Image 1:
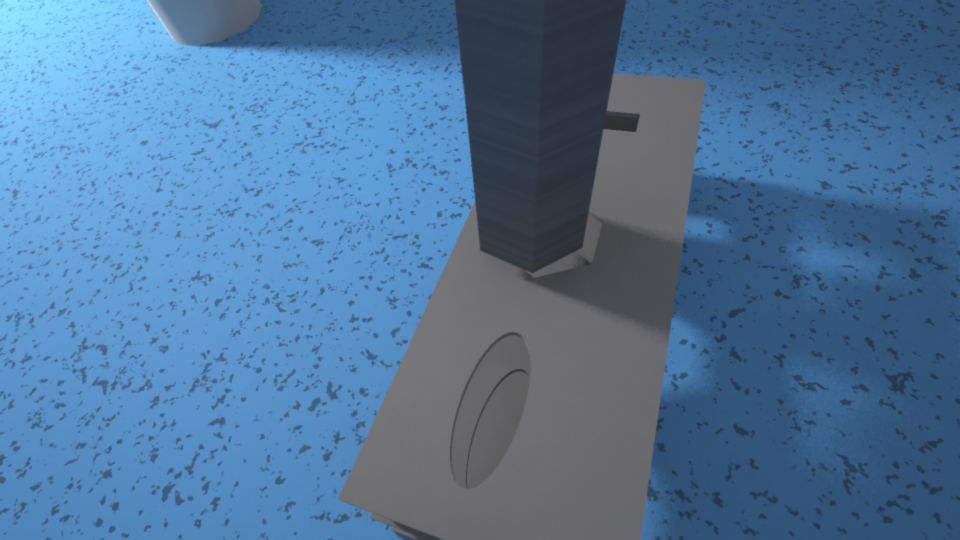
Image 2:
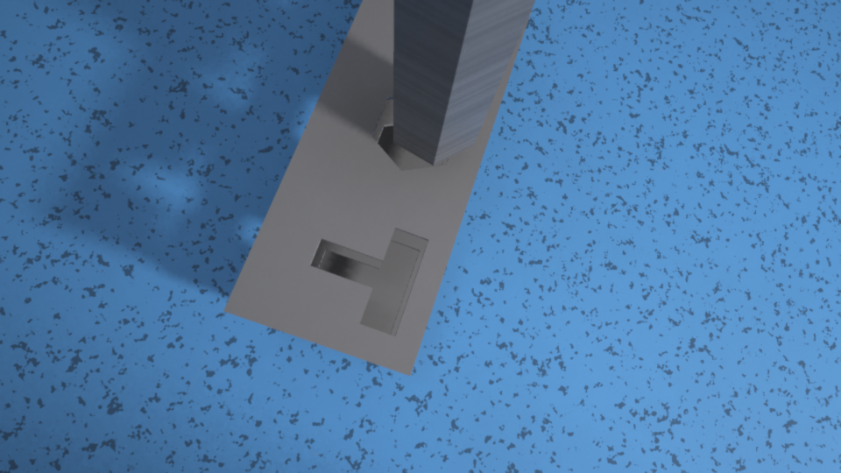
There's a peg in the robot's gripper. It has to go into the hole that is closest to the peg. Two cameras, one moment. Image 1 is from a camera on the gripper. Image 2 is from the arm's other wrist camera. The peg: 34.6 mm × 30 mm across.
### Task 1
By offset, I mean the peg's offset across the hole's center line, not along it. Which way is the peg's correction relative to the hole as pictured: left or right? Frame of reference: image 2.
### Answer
Left
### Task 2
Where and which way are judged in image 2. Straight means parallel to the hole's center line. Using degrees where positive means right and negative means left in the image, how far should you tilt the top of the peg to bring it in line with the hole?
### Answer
5°
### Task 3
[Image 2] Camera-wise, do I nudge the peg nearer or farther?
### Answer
nearer
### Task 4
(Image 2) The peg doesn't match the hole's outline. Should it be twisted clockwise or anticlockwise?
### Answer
clockwise
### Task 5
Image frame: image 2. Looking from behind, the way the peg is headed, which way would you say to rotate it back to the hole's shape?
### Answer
Clockwise.
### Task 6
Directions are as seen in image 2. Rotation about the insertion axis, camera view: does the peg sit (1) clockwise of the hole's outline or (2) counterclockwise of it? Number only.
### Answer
2
